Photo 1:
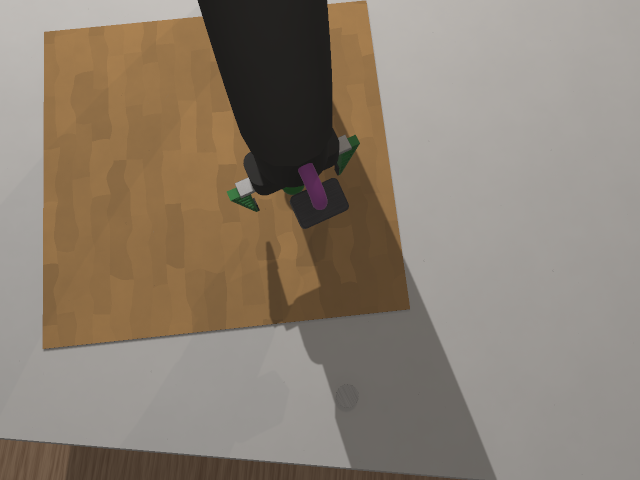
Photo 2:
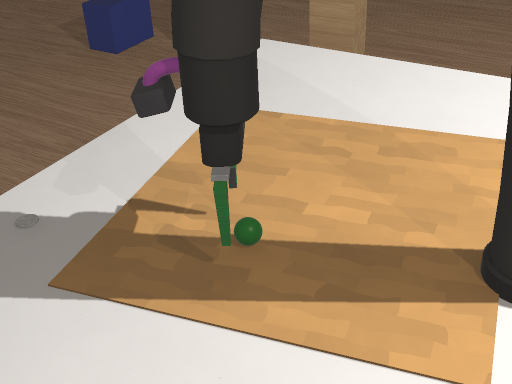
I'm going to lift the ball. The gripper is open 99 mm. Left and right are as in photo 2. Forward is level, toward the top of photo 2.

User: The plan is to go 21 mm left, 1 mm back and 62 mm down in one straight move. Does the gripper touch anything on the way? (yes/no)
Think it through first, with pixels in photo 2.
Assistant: Path of the gripper's tip: (230, 213) to (214, 262)
Height above the table: 37 mm to -25 mm
After 40 mm, a finger hits the table at (220, 216).
Answer: yes
